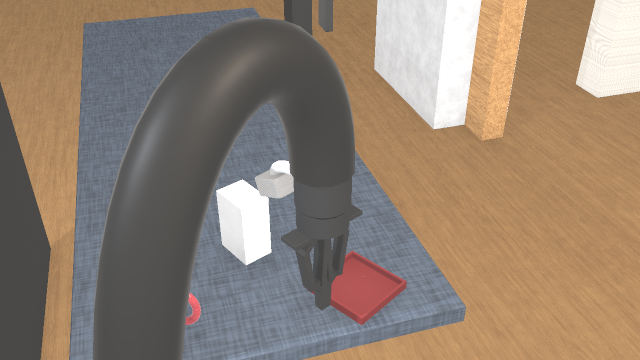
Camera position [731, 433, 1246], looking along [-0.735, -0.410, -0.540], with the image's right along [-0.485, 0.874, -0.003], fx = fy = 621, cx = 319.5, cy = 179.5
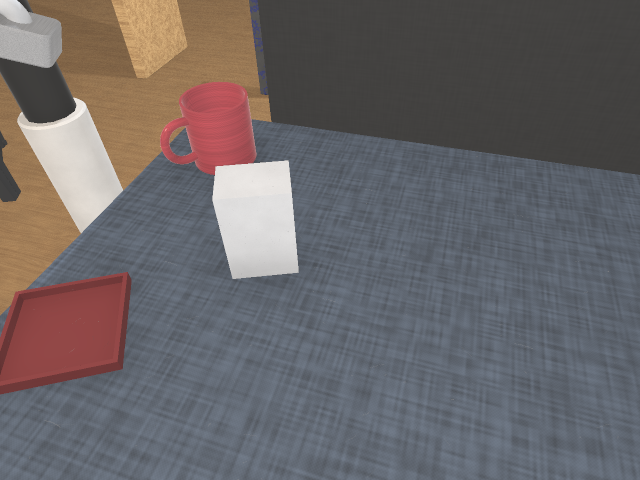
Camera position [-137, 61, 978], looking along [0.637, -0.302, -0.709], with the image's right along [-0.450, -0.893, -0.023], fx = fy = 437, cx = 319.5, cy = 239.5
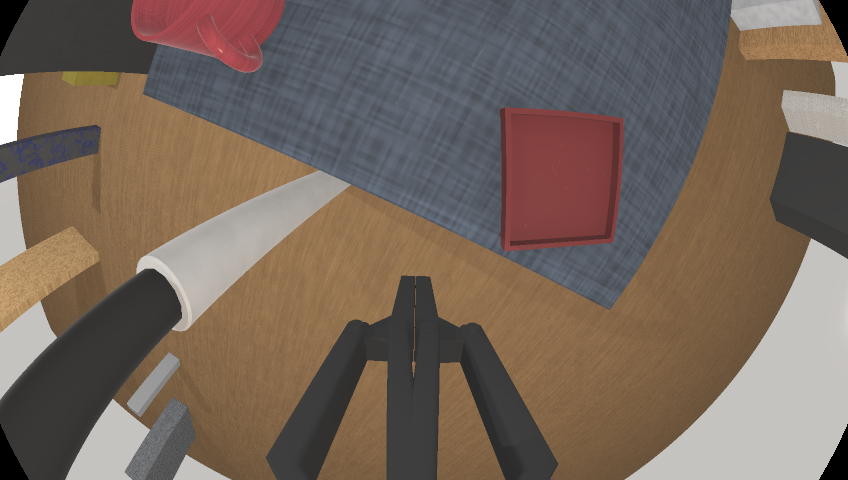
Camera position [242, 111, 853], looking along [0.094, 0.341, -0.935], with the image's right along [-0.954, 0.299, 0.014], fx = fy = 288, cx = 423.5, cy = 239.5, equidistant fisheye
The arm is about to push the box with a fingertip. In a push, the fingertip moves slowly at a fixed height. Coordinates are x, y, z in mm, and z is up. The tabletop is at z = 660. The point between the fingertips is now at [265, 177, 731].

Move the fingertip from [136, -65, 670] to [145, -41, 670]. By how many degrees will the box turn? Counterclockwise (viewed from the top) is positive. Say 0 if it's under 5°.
0
